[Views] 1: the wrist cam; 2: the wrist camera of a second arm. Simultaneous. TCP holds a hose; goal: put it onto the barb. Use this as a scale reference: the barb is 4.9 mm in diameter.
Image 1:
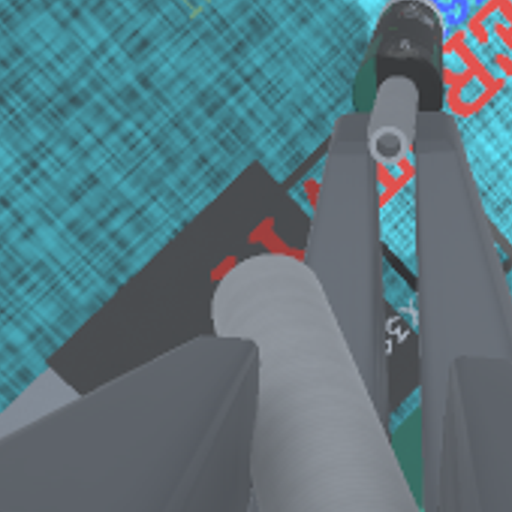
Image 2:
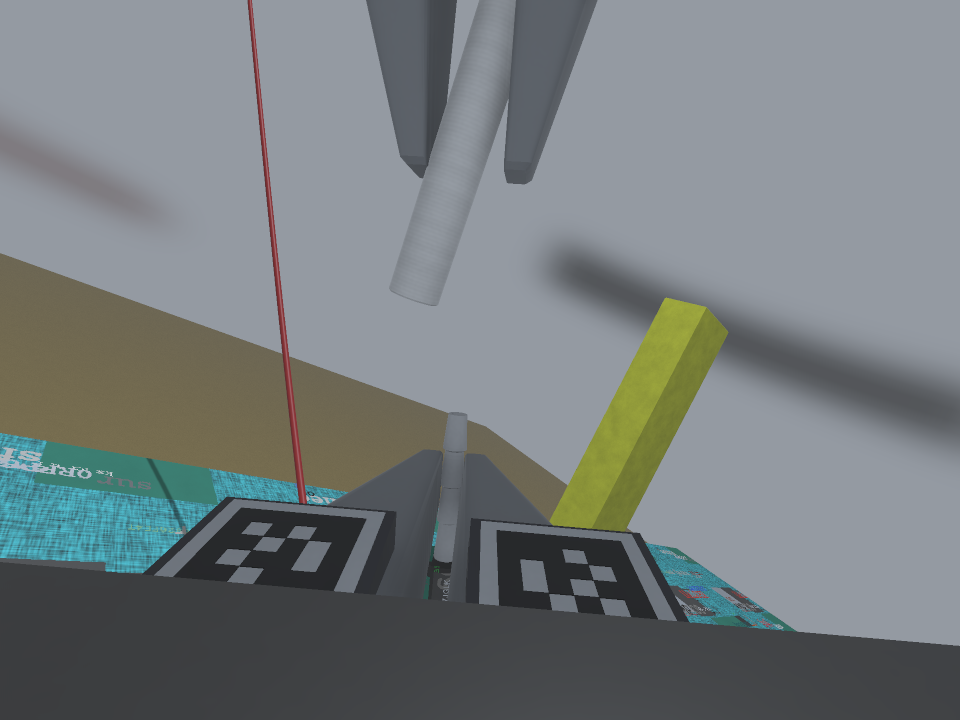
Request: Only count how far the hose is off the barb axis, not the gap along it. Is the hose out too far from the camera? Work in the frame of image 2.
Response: No
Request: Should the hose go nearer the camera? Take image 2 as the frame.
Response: No
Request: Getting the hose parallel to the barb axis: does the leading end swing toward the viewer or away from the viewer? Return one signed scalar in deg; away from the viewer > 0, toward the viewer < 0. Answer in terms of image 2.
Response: -9
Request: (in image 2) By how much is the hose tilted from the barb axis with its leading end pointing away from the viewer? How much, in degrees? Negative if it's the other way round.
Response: 9
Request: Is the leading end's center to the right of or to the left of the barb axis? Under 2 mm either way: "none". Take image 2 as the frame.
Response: Left
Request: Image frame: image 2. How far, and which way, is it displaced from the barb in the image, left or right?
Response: 10.2 mm left
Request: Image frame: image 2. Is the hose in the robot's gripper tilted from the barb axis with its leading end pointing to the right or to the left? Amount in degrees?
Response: 14° left
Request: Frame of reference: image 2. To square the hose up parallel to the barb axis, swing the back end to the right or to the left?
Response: Left
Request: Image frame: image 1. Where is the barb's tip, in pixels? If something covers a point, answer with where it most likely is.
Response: [388, 145]
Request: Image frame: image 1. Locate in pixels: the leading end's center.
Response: [267, 304]
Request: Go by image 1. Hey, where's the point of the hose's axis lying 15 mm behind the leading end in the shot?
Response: [297, 391]
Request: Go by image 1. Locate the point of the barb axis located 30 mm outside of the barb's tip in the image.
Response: [374, 222]
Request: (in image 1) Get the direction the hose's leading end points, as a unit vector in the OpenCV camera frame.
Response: [-0.25, -0.26, 0.93]
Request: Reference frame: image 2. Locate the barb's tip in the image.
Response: [457, 413]
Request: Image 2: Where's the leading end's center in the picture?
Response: [413, 297]
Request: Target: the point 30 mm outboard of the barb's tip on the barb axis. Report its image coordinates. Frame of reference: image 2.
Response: [471, 263]
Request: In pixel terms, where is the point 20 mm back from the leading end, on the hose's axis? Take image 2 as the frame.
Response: [449, 186]
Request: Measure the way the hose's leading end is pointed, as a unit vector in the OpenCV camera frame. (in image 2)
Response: [-0.34, 0.92, 0.20]
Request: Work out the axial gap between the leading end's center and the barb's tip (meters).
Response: 0.0219
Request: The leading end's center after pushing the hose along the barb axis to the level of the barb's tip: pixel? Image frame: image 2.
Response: [403, 418]
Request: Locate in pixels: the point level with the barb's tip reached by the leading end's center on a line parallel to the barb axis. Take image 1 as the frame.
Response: [295, 235]
